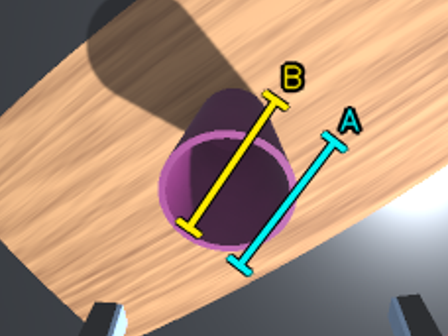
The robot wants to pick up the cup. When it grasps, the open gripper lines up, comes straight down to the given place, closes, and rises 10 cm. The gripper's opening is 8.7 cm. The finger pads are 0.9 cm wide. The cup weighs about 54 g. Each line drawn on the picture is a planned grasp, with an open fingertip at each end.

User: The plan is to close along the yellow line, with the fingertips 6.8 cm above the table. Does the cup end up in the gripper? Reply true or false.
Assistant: true
